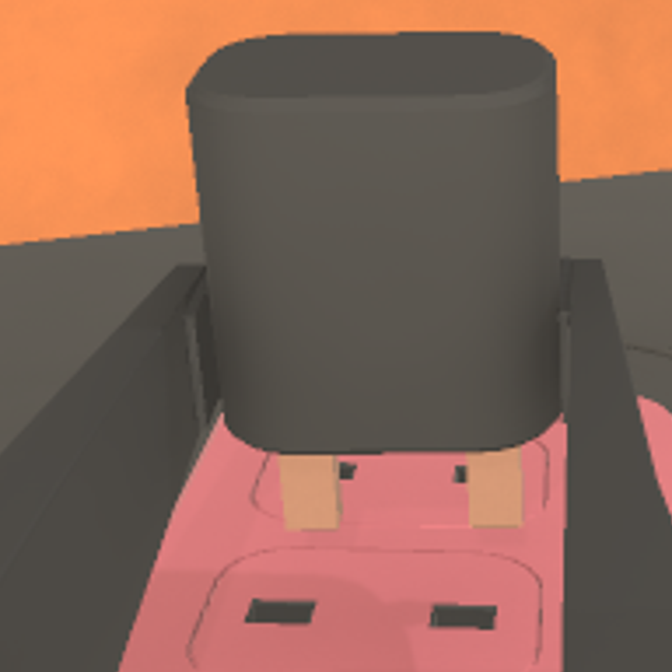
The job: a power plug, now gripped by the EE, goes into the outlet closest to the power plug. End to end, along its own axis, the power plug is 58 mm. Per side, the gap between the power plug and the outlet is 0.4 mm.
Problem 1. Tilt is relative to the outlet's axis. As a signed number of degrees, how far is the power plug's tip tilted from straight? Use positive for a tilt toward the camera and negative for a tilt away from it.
-5°
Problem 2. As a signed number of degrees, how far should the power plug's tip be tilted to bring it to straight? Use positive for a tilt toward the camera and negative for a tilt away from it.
+5°
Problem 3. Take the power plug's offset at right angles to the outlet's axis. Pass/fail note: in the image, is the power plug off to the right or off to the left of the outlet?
Off to the right
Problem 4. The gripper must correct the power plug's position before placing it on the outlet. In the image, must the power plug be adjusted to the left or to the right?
To the left
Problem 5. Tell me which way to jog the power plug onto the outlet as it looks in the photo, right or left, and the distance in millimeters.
Left, 4 millimeters
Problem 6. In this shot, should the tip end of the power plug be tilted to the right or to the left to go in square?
It should be tilted to the left.
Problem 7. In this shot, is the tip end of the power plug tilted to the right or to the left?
It's tilted to the right.
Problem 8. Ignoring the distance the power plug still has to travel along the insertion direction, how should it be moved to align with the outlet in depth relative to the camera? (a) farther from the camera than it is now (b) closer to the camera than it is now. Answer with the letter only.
b
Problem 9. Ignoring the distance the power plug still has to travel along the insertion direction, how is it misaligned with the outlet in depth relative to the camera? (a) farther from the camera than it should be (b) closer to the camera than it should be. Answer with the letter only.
a
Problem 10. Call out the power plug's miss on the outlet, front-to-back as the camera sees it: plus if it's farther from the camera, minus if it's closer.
+3 mm
